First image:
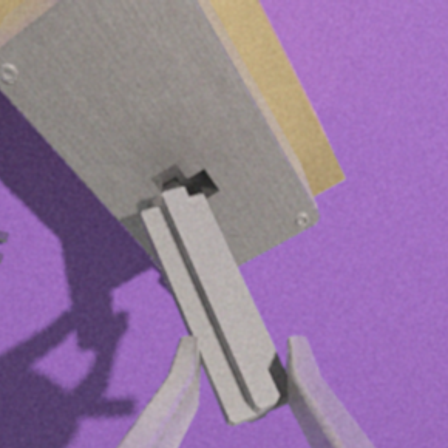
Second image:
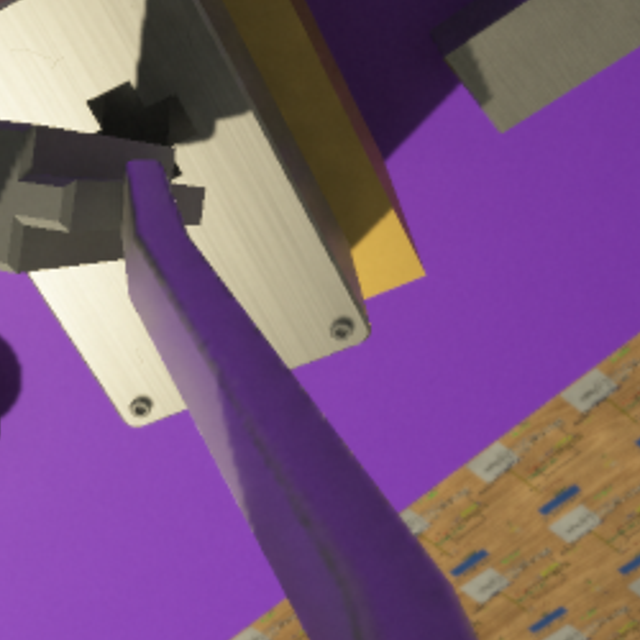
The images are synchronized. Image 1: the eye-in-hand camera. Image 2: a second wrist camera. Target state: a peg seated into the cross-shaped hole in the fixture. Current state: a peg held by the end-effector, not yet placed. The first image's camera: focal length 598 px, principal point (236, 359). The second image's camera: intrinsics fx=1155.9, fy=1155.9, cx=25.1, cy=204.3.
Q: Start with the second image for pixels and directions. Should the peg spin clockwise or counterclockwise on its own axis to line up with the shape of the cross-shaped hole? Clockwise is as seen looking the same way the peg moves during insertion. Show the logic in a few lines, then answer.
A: Across its tip, its midline runs from (147, 245) to (159, 152)
Matched to the cross-shaped hole, that would run from (171, 242) to (135, 156)
So it's rolled about 31° clockwise
Final answer: Counterclockwise
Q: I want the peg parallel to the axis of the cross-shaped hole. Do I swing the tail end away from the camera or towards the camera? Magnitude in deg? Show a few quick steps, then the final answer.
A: Tip at (153, 198)
50 mm back along its center line: (47, 196)
If it were straight, that would be at (147, 364)
The difference has a component of 133.2 px towards the camera
At about 6.16 px/mm, that's 133.2 / 6.16 = 21.6 mm
Its tail end leans asin(21.6 / 50) = 26° that way, so its tip points away from the camera
Final answer: Away, 26°
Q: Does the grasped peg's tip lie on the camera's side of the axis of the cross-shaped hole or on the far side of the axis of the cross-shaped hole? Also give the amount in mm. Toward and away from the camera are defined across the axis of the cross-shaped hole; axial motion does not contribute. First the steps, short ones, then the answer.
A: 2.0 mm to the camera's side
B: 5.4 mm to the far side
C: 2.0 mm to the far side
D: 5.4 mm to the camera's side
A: The second image: tip at (153, 198), cross-shaped hole at (134, 138)
The first image: tip at (170, 206), cross-shaped hole at (183, 197)
Let g be the gap along the axis, d the offset away from the second image's camera, and s the offset to the right in the second image
s ≈ 3.9 mm
In the second image it looks 10.4 mm out along the axis: 0.42 g + 0.91 d - 0.02 s = 10.4
In the first image it looks 2.2 mm out along the axis: 0.52 g - 0.85 d - 0.02 s = 2.2
Solving: g = 13.2 mm, d = 5.4 mm
Final answer: B
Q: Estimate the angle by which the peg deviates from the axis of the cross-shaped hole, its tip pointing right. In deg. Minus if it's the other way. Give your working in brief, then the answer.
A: Tip at (153, 198)
50 mm back along its center line: (47, 196)
If it were straight, that would be at (147, 364)
The difference has a component of 108.4 px left
At about 7.24 px/mm, that's 108.4 / 7.24 = 15.0 mm
Its tail end leans asin(15.0 / 50) = 17° that way, so its tip points right
Final answer: 17
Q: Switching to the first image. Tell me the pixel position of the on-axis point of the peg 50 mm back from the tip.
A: (239, 360)
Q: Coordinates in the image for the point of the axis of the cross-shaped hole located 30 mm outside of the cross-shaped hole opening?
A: (188, 255)
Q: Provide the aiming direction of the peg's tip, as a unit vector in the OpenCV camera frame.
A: [-0.39, -0.89, 0.24]
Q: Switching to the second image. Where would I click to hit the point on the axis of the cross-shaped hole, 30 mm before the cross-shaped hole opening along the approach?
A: (129, 215)
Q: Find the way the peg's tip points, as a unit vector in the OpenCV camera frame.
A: [0.39, 0.00, 0.92]
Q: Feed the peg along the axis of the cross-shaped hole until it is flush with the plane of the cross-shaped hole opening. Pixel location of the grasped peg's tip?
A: (154, 166)
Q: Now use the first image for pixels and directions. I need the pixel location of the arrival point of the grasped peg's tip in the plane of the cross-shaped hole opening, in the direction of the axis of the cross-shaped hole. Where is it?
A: (169, 182)
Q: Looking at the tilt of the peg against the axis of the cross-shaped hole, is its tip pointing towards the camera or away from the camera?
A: Towards
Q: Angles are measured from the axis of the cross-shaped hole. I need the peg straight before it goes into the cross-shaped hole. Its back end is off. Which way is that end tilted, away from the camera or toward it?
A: Away from the camera.
